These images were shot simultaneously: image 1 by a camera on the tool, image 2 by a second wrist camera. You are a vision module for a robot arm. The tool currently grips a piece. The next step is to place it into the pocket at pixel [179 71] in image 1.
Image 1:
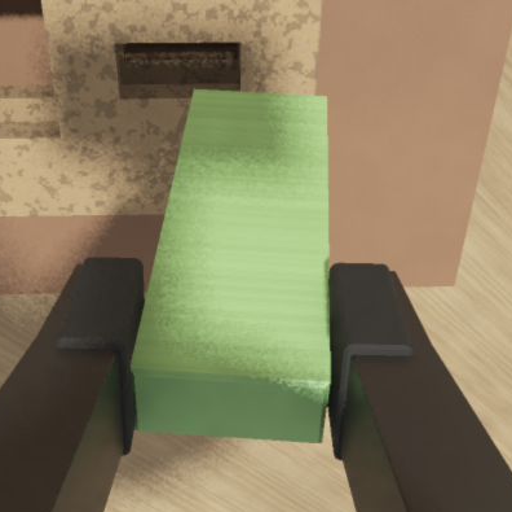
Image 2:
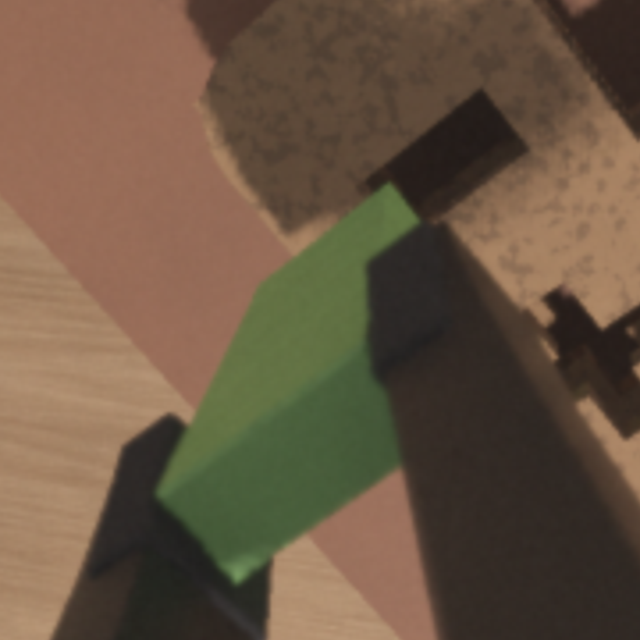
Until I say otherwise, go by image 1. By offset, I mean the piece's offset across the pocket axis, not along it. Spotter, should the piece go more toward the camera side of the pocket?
Yes
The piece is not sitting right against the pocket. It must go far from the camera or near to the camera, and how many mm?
Near to the camera, by 1 mm.
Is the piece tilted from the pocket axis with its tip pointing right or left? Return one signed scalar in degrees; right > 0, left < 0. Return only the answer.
6
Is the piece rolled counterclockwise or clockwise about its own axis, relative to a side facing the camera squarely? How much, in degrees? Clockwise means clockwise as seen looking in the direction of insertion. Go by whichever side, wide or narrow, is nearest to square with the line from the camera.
Counterclockwise, 3 deg
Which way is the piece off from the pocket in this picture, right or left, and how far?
Right, 18 mm
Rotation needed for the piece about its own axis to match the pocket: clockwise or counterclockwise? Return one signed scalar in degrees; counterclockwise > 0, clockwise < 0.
1
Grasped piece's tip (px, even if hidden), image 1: (259, 118)
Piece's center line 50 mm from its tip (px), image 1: (244, 259)
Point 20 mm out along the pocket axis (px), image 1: (177, 112)
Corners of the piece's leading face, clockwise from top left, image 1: (197, 90), (323, 97), (318, 146), (198, 139)
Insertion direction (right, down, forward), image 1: [-0.04, -0.66, 0.75]
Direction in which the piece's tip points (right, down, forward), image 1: [0.07, -0.66, 0.75]
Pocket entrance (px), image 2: (441, 168)
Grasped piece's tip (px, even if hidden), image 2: (347, 263)
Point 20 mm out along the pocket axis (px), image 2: (431, 197)
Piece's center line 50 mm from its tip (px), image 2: (324, 357)
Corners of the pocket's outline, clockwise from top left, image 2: (355, 187), (481, 86), (530, 149), (402, 245)
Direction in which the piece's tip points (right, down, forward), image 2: [0.08, -0.35, 0.93]
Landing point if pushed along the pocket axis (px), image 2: (365, 225)
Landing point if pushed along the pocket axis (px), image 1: (253, 71)
